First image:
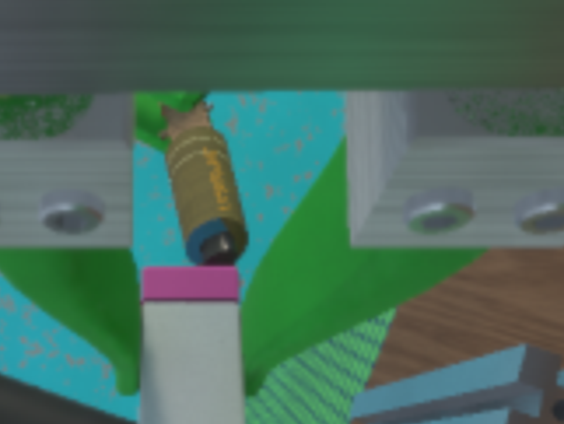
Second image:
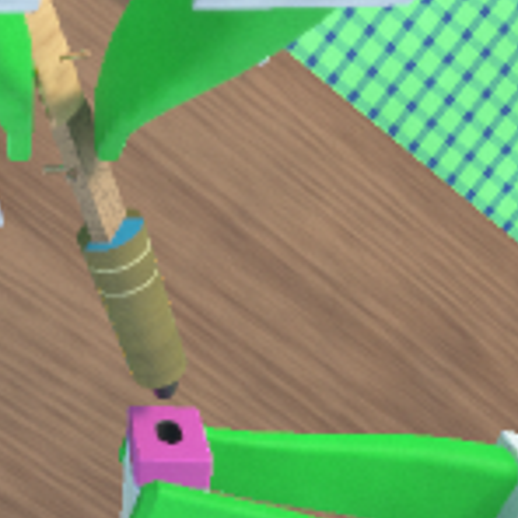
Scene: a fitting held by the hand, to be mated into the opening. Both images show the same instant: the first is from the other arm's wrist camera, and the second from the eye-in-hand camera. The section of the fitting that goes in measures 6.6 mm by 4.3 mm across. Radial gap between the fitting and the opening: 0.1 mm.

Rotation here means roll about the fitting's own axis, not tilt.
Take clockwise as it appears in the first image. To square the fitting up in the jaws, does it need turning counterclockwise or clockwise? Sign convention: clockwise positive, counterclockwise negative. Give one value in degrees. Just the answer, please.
+27

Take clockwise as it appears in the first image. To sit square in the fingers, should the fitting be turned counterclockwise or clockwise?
clockwise
